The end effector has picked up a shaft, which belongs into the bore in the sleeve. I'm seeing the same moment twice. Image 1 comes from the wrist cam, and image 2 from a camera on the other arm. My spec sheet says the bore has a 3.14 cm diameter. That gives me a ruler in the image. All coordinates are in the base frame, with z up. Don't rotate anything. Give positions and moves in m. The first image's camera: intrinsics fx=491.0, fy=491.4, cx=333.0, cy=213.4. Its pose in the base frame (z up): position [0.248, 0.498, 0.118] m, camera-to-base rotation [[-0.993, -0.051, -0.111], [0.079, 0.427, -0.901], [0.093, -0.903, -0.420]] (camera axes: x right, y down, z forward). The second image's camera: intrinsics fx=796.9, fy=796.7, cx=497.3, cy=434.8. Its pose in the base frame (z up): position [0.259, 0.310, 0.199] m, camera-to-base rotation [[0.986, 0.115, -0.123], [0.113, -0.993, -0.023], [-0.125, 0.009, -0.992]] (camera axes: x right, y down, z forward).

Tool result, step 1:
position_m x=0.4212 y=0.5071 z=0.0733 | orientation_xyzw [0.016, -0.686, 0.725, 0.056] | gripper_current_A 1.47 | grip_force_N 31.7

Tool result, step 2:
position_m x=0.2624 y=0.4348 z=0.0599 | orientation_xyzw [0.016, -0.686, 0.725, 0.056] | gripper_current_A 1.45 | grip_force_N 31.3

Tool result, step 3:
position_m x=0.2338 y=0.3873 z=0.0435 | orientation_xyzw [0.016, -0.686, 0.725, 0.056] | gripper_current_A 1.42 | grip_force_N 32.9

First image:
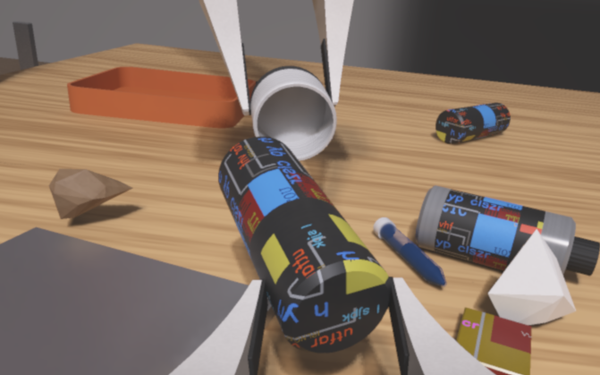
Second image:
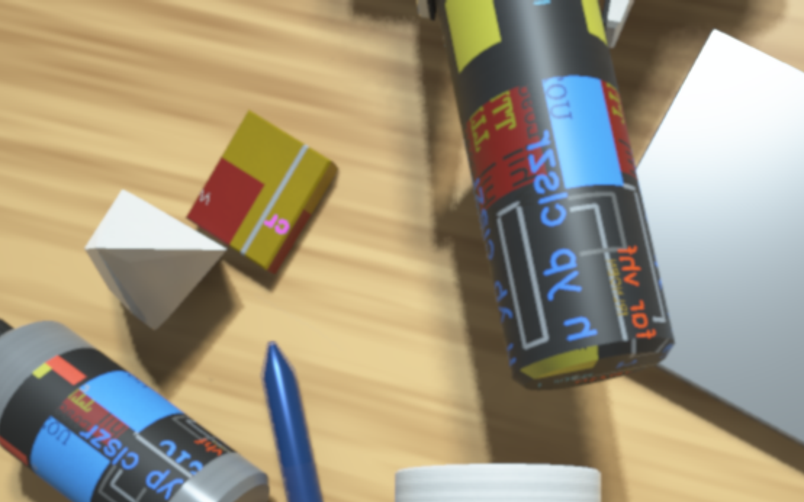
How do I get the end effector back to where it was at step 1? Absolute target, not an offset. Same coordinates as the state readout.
x=0.4212 y=0.5071 z=0.0733
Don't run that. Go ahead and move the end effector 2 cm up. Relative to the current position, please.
x=0.0000 y=0.0000 z=0.0200
